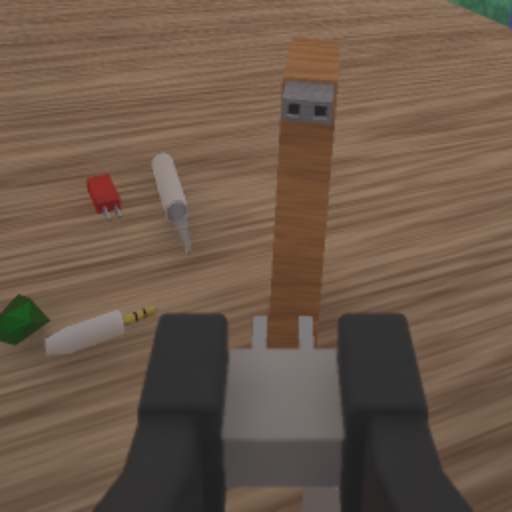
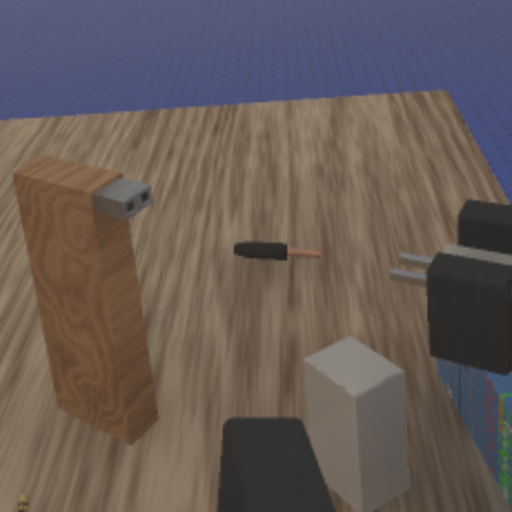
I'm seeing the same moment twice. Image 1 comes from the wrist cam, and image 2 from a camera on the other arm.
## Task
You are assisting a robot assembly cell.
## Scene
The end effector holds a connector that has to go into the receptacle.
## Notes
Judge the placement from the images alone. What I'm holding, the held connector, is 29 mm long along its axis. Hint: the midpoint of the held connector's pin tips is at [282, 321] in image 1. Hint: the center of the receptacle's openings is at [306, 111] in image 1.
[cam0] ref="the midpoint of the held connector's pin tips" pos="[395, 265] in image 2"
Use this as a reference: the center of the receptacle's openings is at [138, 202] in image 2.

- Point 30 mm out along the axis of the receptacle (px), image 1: [299, 159]
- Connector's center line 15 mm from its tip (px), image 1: [282, 387]
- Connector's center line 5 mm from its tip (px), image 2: [414, 269]
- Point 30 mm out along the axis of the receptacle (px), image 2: [211, 220]
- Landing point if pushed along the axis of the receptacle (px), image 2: [140, 202]
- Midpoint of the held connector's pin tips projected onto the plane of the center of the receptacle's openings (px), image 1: [310, 112]

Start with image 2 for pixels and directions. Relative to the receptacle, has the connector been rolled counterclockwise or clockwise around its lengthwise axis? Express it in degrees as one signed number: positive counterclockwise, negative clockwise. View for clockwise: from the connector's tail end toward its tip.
3

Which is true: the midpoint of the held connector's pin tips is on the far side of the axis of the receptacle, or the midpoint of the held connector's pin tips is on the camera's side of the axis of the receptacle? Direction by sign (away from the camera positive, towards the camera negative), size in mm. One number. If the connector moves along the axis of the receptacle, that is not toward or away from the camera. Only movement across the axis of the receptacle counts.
1.1

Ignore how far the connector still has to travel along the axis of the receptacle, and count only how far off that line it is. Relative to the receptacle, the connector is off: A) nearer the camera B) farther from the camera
B

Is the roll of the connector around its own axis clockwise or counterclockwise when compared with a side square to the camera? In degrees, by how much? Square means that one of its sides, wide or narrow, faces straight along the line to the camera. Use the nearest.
Counterclockwise, 36 degrees

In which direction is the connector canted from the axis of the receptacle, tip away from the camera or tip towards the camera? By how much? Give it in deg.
Towards, 5 degrees
